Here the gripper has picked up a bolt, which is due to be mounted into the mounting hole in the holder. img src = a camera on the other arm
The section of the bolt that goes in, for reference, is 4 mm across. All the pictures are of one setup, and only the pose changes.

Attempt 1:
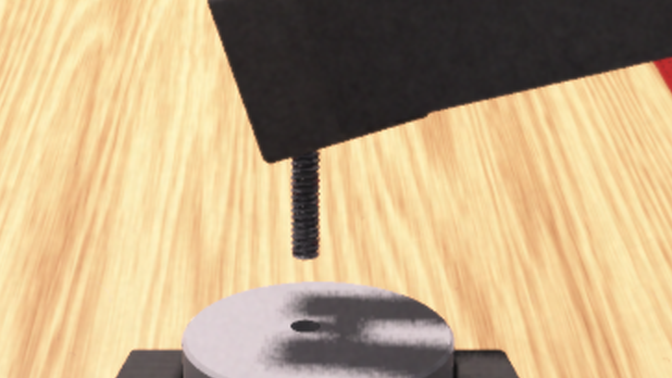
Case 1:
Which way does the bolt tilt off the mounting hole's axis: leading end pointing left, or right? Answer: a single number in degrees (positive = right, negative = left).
0
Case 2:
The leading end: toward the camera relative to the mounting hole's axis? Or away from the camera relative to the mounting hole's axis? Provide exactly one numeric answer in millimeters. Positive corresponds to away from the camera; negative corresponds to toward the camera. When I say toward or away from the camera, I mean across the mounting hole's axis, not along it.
0.0
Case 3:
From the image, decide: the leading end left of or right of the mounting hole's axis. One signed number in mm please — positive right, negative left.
0.0
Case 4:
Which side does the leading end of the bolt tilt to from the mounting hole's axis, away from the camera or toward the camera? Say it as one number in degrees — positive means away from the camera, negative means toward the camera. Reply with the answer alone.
0
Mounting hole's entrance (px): (305,326)
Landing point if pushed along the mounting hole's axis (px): (305,326)
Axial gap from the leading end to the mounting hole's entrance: 10.5 mm

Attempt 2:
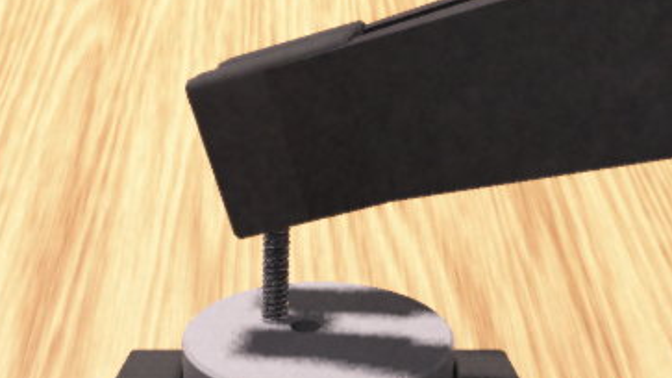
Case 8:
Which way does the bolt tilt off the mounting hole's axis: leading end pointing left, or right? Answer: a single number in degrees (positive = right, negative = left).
-2
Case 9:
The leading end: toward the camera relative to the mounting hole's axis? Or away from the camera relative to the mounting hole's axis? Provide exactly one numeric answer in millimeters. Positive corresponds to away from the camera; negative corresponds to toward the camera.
2.7
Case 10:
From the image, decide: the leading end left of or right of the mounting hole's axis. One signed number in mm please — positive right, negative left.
-4.3
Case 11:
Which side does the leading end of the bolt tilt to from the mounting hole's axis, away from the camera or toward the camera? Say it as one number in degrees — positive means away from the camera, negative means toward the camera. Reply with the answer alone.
0
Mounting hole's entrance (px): (305,326)
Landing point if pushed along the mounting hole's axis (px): (274,318)
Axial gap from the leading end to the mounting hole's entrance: 0.2 mm

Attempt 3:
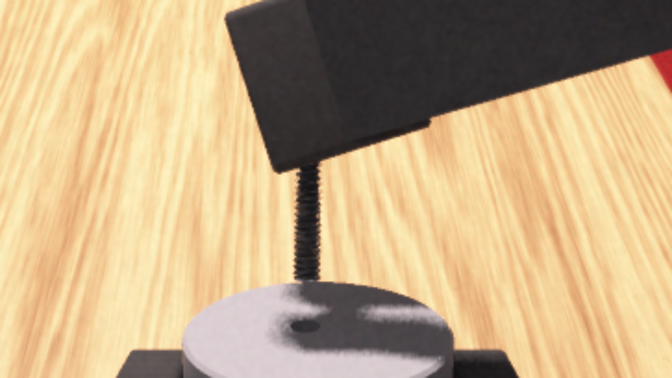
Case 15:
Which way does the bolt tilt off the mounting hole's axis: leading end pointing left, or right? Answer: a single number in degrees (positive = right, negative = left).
-1
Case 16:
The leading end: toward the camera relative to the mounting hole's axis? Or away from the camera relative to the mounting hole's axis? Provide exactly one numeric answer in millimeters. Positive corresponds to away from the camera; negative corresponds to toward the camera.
1.2
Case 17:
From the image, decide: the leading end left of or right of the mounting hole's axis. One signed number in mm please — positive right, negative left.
0.2
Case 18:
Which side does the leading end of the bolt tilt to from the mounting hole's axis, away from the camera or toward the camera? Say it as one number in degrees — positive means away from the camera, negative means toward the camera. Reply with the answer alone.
-10
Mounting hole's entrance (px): (305,326)
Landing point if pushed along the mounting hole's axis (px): (306,322)
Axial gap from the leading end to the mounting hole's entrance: 6.5 mm

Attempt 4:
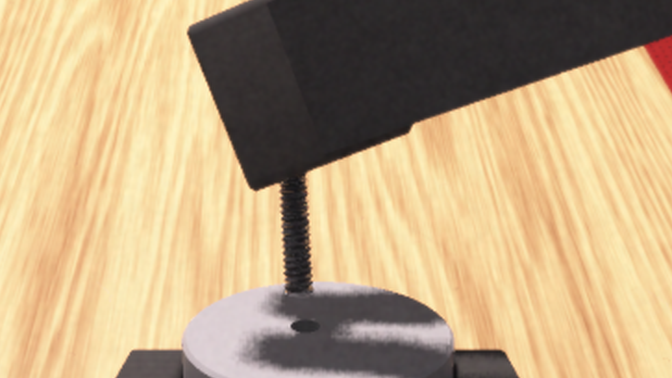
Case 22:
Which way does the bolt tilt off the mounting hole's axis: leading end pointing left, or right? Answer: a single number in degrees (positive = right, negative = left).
3
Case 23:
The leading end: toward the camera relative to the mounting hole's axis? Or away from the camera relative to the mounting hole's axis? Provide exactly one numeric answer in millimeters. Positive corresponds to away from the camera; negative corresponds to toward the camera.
-3.5
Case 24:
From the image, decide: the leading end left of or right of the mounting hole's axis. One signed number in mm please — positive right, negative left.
-0.8
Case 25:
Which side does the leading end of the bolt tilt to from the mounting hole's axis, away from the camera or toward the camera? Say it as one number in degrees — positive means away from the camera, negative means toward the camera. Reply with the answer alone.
-8
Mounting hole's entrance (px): (305,326)
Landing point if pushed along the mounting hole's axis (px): (299,336)
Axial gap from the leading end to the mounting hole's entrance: 6.5 mm

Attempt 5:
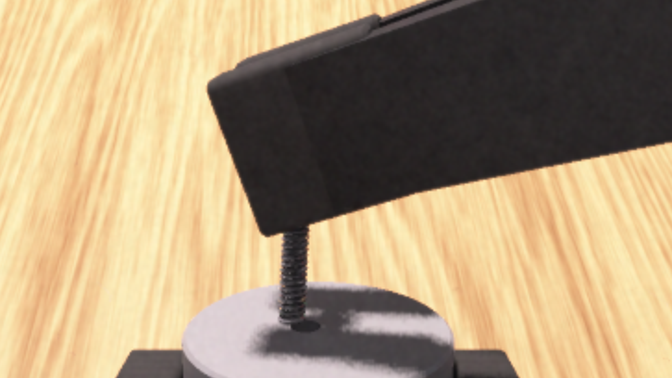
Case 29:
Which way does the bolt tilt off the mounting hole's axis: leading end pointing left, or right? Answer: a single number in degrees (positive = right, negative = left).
-3
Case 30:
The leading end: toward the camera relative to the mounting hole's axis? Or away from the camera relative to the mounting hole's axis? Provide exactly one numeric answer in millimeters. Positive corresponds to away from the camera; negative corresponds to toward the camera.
2.0
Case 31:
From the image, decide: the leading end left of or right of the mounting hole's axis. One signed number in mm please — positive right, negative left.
-2.0
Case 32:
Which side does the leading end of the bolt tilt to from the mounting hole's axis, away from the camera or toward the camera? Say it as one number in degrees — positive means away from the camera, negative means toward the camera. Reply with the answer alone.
-1
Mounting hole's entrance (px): (305,326)
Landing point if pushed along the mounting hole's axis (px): (291,320)
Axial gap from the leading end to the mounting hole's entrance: 0.2 mm

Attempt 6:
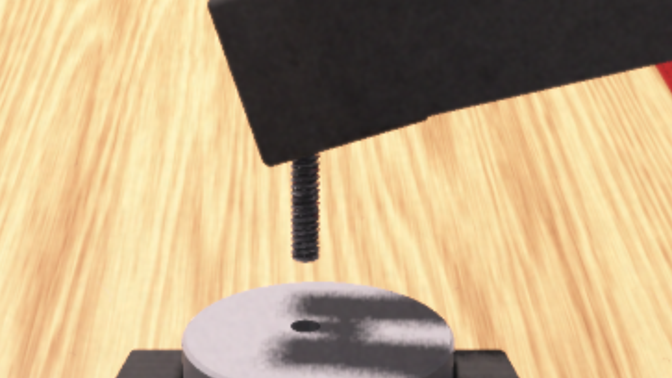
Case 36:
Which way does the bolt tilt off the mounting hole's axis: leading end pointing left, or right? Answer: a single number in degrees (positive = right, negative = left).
0
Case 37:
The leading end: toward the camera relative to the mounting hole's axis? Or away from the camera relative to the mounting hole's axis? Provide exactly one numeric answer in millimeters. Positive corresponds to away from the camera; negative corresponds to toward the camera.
0.0
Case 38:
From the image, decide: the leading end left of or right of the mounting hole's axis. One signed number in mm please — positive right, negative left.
0.0
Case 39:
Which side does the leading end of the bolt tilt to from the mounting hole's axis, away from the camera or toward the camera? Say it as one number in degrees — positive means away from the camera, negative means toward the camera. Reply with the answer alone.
0
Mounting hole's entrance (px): (305,326)
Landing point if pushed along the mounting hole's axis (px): (305,326)
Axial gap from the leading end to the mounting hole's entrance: 10.1 mm

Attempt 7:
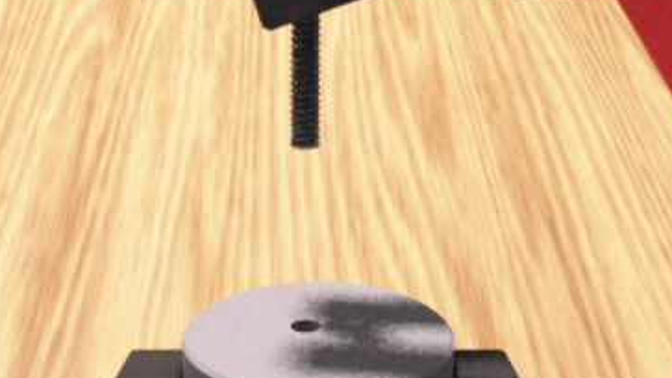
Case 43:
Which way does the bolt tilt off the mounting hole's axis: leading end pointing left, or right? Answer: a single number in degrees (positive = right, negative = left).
-1
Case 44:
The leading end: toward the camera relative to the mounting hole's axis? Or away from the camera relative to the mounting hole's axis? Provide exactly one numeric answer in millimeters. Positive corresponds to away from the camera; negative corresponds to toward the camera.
-0.1
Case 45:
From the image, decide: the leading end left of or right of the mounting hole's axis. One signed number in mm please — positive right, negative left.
0.0
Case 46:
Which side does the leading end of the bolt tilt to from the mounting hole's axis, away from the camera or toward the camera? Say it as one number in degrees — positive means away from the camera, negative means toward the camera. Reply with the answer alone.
2
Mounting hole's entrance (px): (305,326)
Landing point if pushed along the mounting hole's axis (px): (305,326)
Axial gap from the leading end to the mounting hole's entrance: 25.5 mm

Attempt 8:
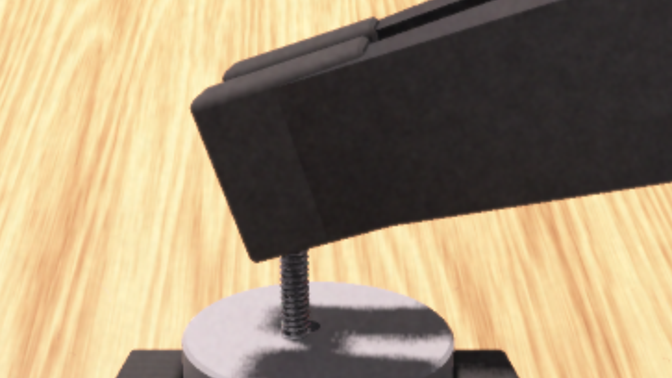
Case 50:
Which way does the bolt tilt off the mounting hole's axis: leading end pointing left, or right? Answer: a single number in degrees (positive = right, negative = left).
1
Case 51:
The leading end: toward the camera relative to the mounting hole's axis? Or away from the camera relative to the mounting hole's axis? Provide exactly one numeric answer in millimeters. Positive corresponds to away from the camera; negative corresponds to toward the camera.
-3.0
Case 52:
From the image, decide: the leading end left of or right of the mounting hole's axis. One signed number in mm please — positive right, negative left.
-1.3
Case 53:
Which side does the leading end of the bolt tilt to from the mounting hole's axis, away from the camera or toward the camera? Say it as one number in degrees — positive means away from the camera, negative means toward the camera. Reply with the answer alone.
4
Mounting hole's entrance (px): (305,326)
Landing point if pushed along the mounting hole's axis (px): (295,335)
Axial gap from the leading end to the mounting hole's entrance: 0.3 mm
